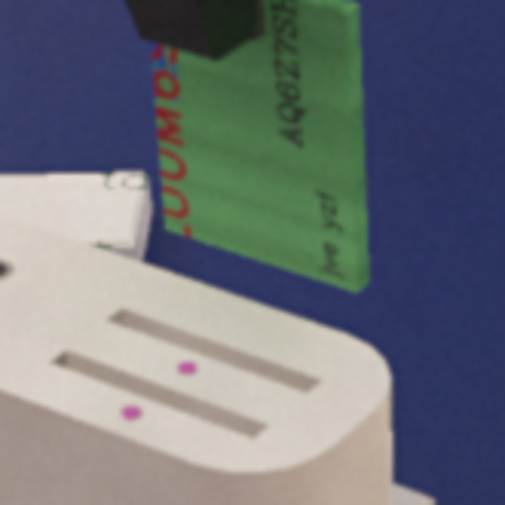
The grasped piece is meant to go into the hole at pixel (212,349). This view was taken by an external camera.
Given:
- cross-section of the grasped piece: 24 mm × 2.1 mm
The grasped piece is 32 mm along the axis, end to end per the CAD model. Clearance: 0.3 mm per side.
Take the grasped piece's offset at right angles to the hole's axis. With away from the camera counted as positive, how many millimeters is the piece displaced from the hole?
12.4 mm
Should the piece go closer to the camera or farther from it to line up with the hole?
Closer
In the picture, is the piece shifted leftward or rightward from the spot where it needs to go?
It's shifted rightward.
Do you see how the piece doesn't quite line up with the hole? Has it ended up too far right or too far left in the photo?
It's ended up too far right.
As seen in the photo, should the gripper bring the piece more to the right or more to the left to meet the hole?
It should bring it more to the left.
